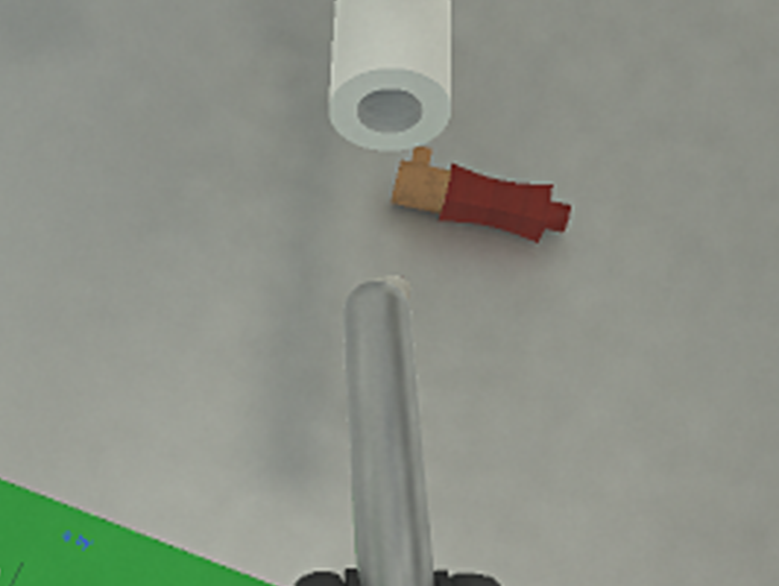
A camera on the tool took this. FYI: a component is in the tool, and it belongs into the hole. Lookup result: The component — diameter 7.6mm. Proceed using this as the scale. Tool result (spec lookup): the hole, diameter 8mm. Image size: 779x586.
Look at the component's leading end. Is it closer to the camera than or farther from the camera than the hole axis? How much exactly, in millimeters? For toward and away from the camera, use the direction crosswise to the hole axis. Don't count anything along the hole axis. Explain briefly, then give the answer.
Leading end at [374, 286], hole at [389, 111]
Gap along the axis ≈ 24.9 mm
Pushed straight in, it lands at [379, 115]
Its miss has a component of 4.3 px farther from the camera
Scale that way ≈ 5.54 px/mm
Offset = 4.3 / 5.54 = 0.8 mm
So: Farther, 0.8 mm
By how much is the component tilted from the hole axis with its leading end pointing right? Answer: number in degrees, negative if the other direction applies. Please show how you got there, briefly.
Leading end at [374, 286]
30 mm back along its center line: [392, 542]
If it were straight, that would be at [365, 540]
The difference has a component of 27.2 px right
At about 10.18 px/mm, that's 27.2 / 10.18 = 2.7 mm
Its back end leans asin(2.7 / 30) = 5° that way, so its leading end points left
So: -5
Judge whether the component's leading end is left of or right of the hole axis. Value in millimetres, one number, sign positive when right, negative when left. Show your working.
Leading end at [374, 286], hole at [389, 111]
Gap along the axis ≈ 24.9 mm
Pushed straight in, it lands at [379, 115]
Its miss has a component of 9.5 px left
Scale that way ≈ 8.25 px/mm
Offset = 9.5 / 8.25 = 1.2 mm
So: -1.2
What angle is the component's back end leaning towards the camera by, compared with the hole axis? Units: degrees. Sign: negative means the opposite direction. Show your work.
If it were straight, the component would be seen about 57° from end-on
It's seen about 58° from end-on
Its back end leans 58 - 57 = 1° farther from the camera, so its leading end points closer to the camera
So: -1
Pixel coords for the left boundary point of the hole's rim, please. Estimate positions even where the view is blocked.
[356, 111]
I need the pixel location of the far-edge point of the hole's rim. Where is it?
[388, 133]
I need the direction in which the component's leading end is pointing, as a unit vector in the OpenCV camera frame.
[0.00, -0.87, 0.49]
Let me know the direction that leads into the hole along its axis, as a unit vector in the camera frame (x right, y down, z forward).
[0.09, -0.87, 0.49]
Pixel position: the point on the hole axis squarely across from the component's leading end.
[384, 282]
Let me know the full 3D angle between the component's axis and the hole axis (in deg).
5°
